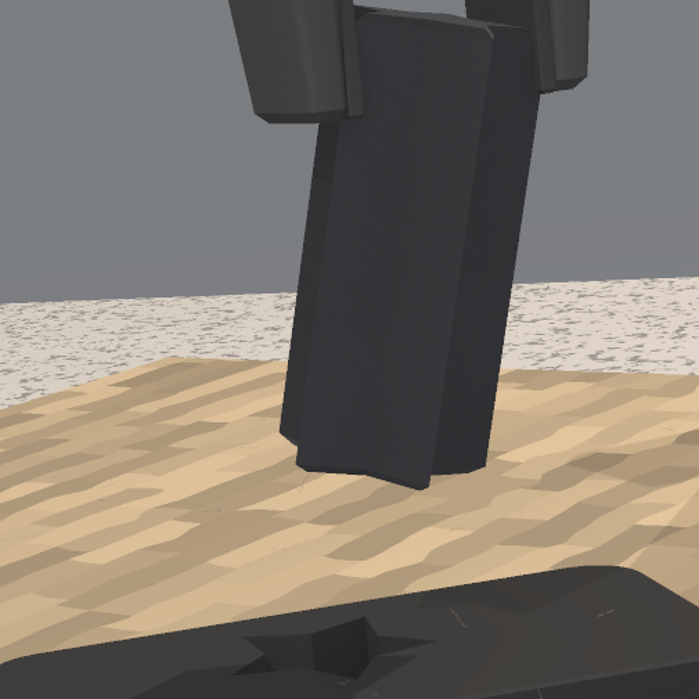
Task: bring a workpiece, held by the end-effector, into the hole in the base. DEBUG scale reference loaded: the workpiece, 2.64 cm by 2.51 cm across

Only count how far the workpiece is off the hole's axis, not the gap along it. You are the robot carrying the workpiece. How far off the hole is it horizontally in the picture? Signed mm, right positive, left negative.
+8 mm

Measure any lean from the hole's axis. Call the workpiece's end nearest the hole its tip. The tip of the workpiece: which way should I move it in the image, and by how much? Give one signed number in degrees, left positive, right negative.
-13°
